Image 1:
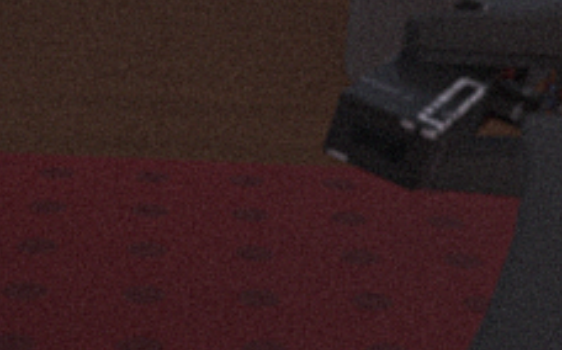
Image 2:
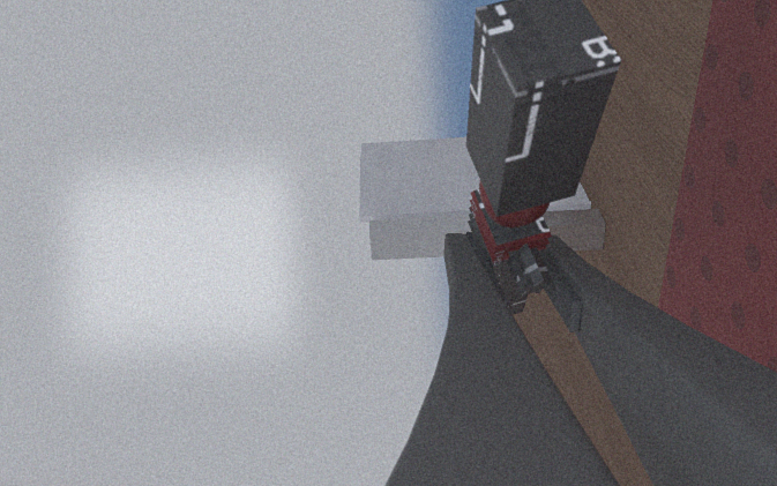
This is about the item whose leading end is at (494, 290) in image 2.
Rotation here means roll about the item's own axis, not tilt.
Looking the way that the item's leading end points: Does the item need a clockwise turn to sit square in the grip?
yes
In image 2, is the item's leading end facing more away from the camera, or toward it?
away
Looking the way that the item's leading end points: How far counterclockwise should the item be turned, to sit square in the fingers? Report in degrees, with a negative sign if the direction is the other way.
-14.3
